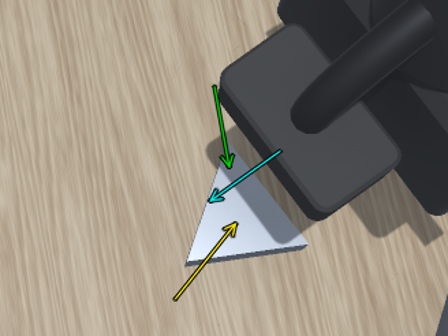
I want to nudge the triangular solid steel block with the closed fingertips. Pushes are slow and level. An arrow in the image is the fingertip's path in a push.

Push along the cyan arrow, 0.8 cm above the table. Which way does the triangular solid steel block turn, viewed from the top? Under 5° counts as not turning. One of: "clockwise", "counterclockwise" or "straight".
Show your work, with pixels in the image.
The push goes from [280, 151] to [210, 200].
In the image, it goes mostly left.
The center of mass is at [238, 218].
The push's line passes above the center of mass.
Pushing left, above the center of mass, turns it counterclockwise.
Answer: counterclockwise
